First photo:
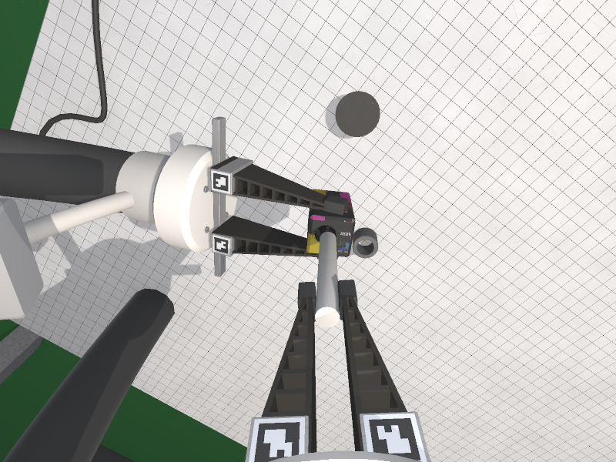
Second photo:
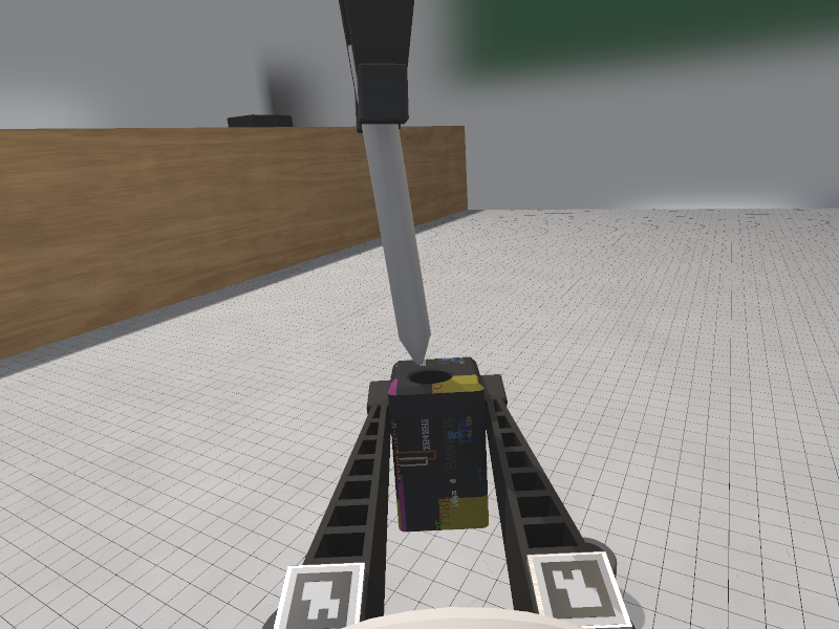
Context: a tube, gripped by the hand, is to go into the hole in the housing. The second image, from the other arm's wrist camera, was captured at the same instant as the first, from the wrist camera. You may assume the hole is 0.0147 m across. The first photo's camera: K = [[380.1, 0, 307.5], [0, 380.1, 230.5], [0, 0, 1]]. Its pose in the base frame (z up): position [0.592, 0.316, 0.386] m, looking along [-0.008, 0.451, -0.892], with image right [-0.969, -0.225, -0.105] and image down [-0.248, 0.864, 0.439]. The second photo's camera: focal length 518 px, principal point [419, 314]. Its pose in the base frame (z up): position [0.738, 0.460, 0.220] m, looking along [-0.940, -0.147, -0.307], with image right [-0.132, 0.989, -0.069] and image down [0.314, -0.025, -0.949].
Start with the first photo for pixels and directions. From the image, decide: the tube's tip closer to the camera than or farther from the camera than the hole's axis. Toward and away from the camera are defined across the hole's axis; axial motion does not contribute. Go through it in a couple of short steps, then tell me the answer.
The first photo: tip at [328, 233], hole at [325, 235]
The second photo: tip at [419, 362], hole at [430, 375]
Let g be the gap along the axis, d the offset away from the first photo's camera, and s the offset to the right in the first photo
s ≈ 2.0 mm
In the first photo it looks -1.0 mm out along the axis: 0.47 g + 0.88 d - 0.01 s = -1.0
In the second photo it looks 4.5 mm out along the axis: 0.94 g + 0.05 d + 0.33 s = 4.5
Solving: g = 4.3 mm, d = -3.4 mm
So: Closer
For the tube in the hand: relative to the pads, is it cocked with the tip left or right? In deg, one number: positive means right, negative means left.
+2
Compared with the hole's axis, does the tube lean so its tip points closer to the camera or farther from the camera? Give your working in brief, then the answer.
If it were straight, the tube would be seen about 28° from end-on
It's seen about 22° from end-on
Its rear end leans 28 - 22 = 6° closer to the camera, so its tip points farther from the camera
So: Farther
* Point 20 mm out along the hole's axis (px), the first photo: [325, 249]
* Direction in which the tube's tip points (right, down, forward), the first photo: [0.05, -0.37, 0.93]
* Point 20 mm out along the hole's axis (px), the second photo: [427, 319]
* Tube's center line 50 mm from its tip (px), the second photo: [395, 218]
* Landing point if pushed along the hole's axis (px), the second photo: [420, 374]
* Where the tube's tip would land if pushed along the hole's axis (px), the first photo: [327, 231]
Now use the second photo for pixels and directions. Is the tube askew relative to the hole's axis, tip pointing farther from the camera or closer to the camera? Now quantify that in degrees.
Farther, 2°
